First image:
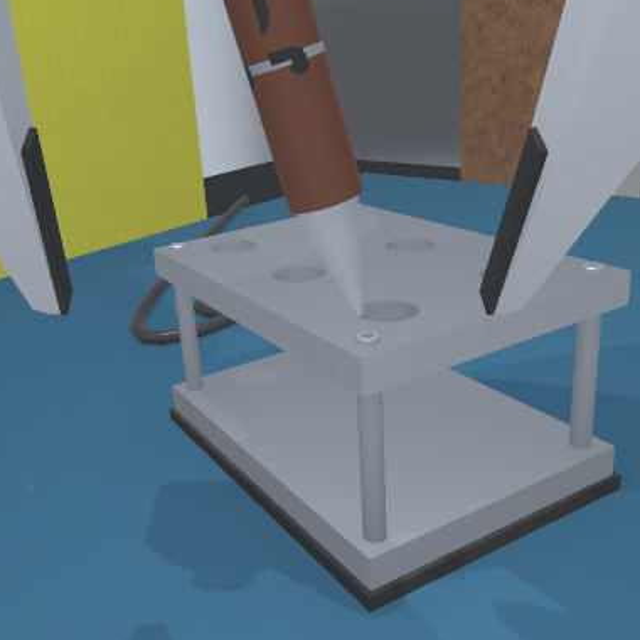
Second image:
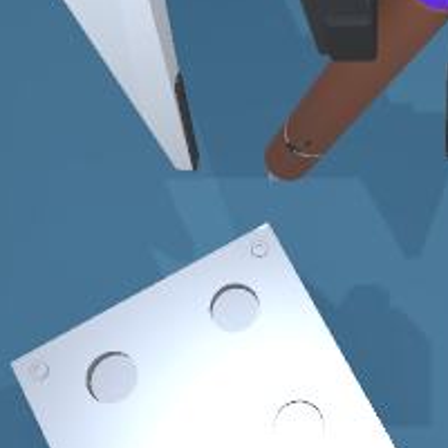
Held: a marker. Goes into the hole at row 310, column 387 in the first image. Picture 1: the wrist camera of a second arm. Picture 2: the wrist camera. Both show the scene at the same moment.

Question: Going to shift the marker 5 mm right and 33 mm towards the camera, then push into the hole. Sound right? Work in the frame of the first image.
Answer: No. That move goes the wrong way. Swing the marker's upper end 13° right, pivoting on its lower end. Move the marker 5 mm right and 33 mm away from the camera. Then slide it straight in.
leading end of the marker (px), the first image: (360, 313)
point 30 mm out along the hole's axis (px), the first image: (383, 167)
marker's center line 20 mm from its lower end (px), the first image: (326, 200)
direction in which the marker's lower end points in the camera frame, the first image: [0.31, 0.89, 0.33]
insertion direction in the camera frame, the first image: [0.09, 0.93, 0.35]
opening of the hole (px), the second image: (234, 307)
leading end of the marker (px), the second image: (271, 178)
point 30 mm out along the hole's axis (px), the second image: (228, 288)
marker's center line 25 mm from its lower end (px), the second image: (293, 152)
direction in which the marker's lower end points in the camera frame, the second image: [-0.34, 0.34, 0.88]
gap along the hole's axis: 12 mm
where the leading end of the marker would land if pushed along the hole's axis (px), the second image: (271, 190)
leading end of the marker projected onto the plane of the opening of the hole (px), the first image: (362, 380)
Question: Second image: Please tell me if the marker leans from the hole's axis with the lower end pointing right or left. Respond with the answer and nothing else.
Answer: left
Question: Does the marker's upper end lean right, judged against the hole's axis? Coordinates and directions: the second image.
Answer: yes
